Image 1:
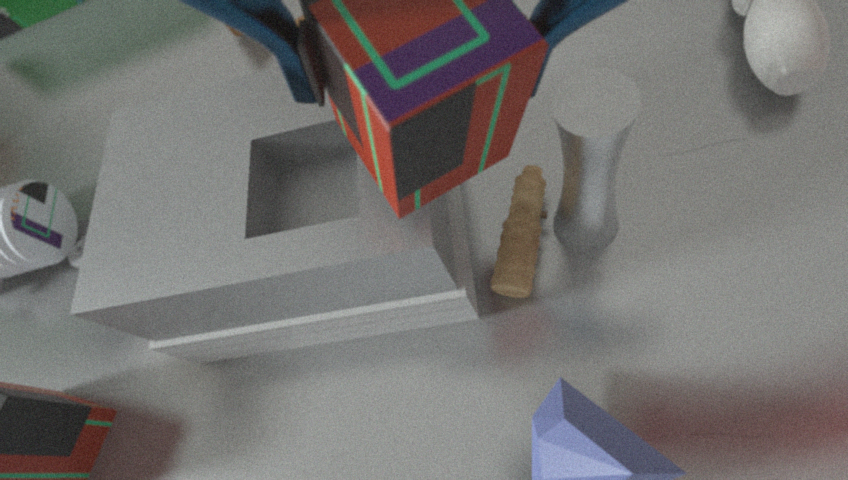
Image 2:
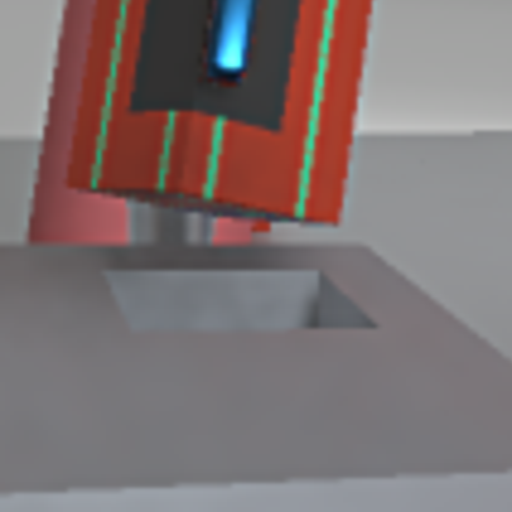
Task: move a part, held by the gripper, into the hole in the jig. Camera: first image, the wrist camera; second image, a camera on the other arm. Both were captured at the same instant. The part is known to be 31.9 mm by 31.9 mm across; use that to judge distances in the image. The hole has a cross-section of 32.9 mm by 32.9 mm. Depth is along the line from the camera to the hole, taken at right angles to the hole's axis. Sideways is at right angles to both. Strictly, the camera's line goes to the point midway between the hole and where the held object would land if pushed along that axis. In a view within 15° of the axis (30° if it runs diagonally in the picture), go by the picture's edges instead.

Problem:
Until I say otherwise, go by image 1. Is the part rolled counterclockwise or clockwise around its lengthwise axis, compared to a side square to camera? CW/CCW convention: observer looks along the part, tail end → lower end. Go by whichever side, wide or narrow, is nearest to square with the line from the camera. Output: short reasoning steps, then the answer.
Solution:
Across its lower end, its midline runs from [368, 167] to [472, 110]
Square to the camera, that would run from [360, 138] to [481, 138]
So it's rolled about 32° counterclockwise
Answer: Counterclockwise
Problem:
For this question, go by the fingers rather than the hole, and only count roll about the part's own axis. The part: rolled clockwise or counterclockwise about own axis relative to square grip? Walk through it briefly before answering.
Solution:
Across its lower end, its midline runs from [368, 167] to [472, 110]
Square in the fingers, that would run from [360, 139] to [481, 137]
So it's rolled about 30° counterclockwise
Answer: Counterclockwise
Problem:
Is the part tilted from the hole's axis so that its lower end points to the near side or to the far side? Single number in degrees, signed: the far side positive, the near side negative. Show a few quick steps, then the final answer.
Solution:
Lower end at [421, 138]
30 mm back along its center line: [420, 66]
If it were straight, that would be at [384, 54]
The difference has a component of 26.1 px to the near side
At about 3.7 px/mm, that's 26.1 / 3.7 = 7.1 mm
Its tail end leans asin(7.1 / 30) = 14° that way, so its lower end points to the far side
Answer: 14
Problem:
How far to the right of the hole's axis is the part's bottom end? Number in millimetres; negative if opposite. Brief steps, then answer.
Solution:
Lower end at [421, 138], hole at [301, 175]
Gap along the axis ≈ 5.9 mm
Pushed straight in, it lands at [426, 151]
Its miss has a component of 117.8 px right
Scale that way ≈ 3.68 px/mm
Offset = 117.8 / 3.68 = 32.0 mm
Answer: 32.0
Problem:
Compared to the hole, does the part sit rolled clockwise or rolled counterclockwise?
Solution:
Counterclockwise
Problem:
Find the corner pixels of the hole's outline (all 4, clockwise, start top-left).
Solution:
[250, 139], [355, 114], [359, 215], [244, 239]
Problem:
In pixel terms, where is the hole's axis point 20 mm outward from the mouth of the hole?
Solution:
[264, 133]
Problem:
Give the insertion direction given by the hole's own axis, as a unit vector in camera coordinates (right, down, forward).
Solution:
[0.24, 0.40, 0.88]
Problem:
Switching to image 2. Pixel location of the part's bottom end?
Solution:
[201, 206]
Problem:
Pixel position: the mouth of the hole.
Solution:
[234, 298]
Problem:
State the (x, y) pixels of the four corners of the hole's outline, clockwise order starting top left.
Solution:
[102, 271], [319, 270], [380, 328], [131, 331]
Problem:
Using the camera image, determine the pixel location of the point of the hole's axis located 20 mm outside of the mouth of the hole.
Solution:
[241, 157]
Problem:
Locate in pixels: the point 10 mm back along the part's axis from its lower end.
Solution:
[211, 146]
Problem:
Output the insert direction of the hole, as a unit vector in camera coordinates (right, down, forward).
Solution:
[-0.06, 0.98, 0.17]
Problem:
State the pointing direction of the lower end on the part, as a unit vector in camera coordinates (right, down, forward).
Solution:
[-0.14, 0.98, -0.10]
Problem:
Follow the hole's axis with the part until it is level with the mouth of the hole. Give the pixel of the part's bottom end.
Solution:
[200, 242]
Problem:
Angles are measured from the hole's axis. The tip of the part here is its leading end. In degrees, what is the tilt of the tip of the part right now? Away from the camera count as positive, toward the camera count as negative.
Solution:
-15°
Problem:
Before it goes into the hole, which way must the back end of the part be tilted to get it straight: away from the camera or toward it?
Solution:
The back end must be tilted 15° toward the camera.
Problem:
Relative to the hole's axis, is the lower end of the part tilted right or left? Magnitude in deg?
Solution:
Left, 6°
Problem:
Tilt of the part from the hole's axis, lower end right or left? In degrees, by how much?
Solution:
Left, 6°
